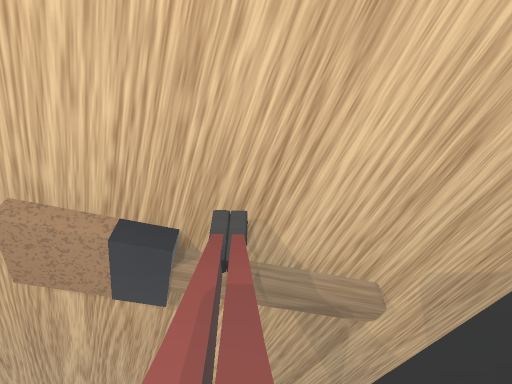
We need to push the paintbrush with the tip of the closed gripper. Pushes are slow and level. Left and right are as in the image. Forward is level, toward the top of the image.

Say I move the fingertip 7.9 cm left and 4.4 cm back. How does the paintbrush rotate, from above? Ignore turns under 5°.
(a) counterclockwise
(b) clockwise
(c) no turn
a

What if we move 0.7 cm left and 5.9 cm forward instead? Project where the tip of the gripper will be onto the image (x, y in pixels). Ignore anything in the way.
(193, 57)
